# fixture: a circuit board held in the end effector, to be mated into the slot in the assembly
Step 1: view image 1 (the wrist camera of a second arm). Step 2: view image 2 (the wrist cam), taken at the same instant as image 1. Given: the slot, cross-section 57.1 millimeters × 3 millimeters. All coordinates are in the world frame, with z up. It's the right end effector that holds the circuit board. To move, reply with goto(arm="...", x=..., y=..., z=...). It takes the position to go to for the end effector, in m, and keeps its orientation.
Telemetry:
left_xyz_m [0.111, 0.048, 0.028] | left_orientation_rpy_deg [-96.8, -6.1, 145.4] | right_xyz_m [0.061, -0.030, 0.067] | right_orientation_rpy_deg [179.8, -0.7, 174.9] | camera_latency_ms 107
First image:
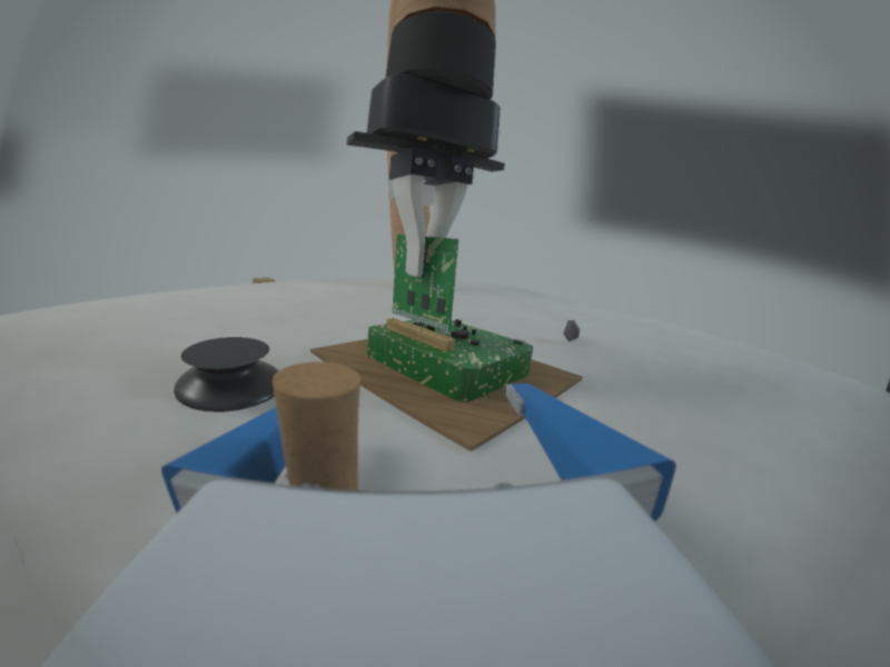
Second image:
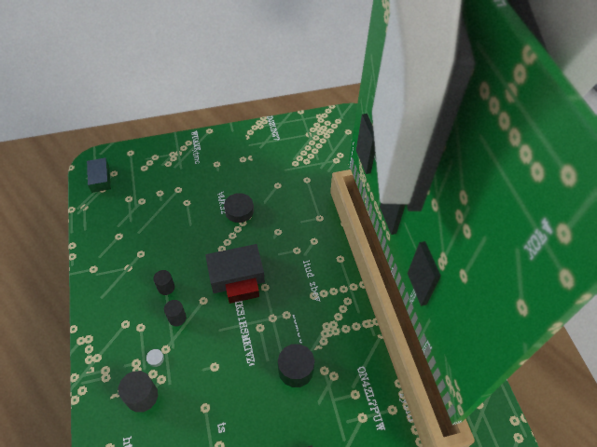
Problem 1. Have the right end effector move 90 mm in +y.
goto(arm="right", x=0.061, y=0.060, z=0.067)
